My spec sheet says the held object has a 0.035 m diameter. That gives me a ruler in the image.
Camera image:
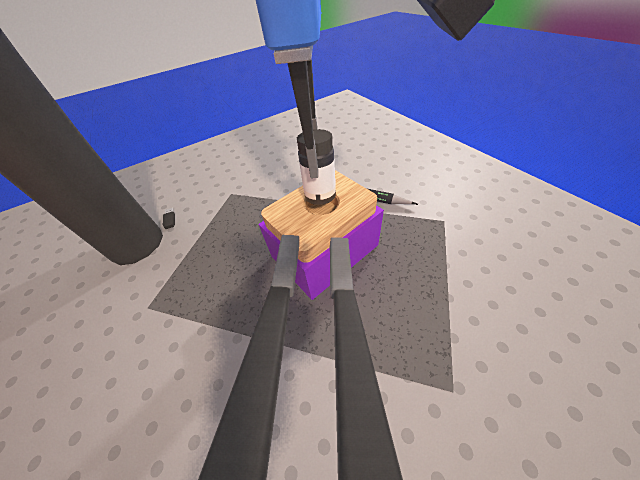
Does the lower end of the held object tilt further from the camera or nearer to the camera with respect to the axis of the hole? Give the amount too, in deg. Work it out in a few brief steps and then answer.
If it were straight, the held object would be seen about 49° from end-on
It's seen about 55° from end-on
Its upper end leans 55 - 49 = 6° further from the camera, so its lower end points nearer to the camera
=> 6 degrees nearer
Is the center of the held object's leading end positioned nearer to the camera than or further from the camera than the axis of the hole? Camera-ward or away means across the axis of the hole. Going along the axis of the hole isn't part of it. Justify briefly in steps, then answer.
Lower end at [320, 196], hole at [321, 201]
Gap along the axis ≈ 3.7 mm
Pushed straight in, it lands at [320, 199]
Its miss has a component of 3.0 px further from the camera
Scale that way ≈ 0.6 px/mm
Offset = 3.0 / 0.6 = 5.0 mm
=> Further
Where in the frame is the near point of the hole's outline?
[322, 213]
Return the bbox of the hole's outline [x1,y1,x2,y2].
[305, 191, 337, 213]
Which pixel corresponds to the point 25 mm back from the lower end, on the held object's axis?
[318, 177]
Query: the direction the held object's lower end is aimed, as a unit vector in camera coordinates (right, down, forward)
[0.08, 0.71, 0.70]
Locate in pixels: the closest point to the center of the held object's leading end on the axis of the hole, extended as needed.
[321, 199]
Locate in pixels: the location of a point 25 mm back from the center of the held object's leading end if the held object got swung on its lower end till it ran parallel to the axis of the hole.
[318, 178]
